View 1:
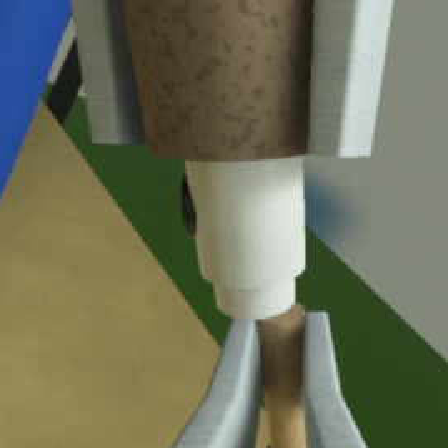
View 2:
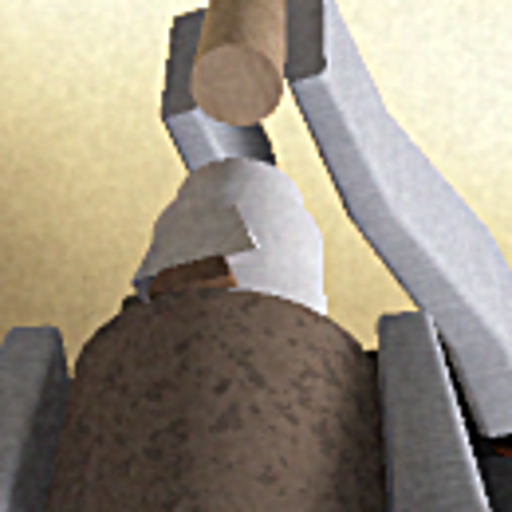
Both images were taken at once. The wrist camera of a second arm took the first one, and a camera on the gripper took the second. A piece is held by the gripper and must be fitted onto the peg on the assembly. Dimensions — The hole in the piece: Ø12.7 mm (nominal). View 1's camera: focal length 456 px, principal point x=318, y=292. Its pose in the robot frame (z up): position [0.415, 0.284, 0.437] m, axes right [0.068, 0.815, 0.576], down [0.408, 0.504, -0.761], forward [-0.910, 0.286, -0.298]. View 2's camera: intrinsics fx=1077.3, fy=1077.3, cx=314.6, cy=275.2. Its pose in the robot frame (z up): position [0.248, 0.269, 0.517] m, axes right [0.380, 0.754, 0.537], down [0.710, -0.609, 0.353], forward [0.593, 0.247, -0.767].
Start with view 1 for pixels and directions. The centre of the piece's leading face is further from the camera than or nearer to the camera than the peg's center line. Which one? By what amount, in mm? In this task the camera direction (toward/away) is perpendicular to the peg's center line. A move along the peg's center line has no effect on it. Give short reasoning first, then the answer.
View 1: leading end at x=256, y=300, peg at x=280, y=311
View 2: leading end at x=239, y=208, peg at x=236, y=86
Let g be the gap along the axis, d the offset away from view 1's camera, and s the offset to the right in view 1
s ≈ -5.4 mm
In view 1 it looks 2.8 mm out along the axis: 0.89 g + 0.45 d + 0.01 s = 2.8
In view 2 it looks 15.7 mm out along the axis: 0.52 g - 0.68 d - 0.52 s = 15.7
Solving: g = 9.2 mm, d = -11.9 mm
Answer: Nearer, 11.9 mm
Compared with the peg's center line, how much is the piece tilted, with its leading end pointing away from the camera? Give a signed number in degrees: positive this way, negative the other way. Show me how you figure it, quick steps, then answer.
If it were straight, the piece would be seen about 65° from end-on
It's seen about 62° from end-on
Its back end leans 65 - 62 = 3° nearer to the camera, so its leading end points further from the camera
Answer: +3
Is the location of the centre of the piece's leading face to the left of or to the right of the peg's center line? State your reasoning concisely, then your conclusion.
Leading end at x=256, y=300, peg at x=280, y=311
Gap along the axis ≈ 9.2 mm
Pushed straight on, it lands at x=260, y=336
Its miss has a component of 22.3 px to the left
Scale that way ≈ 4.16 px/mm
Offset = 22.3 / 4.16 = 5.4 mm
Answer: Left
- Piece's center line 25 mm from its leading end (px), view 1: x=246, y=188
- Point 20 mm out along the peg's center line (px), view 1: x=273, y=236
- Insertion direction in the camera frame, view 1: [0.04, 0.91, 0.42]
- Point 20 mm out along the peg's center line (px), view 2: x=222, y=175
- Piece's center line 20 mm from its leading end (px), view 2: x=232, y=313
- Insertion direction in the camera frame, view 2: [0.03, -0.65, 0.76]
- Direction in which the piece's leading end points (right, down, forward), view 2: [-0.01, -0.68, 0.73]
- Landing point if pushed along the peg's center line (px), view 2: x=245, y=168
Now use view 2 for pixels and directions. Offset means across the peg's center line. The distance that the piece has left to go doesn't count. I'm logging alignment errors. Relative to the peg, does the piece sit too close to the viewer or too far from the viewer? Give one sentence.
It sits too far from the viewer.
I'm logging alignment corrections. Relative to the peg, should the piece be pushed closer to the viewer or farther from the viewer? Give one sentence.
It should be pushed closer to the viewer.
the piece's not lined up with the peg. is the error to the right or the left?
to the right
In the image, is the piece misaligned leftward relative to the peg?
No
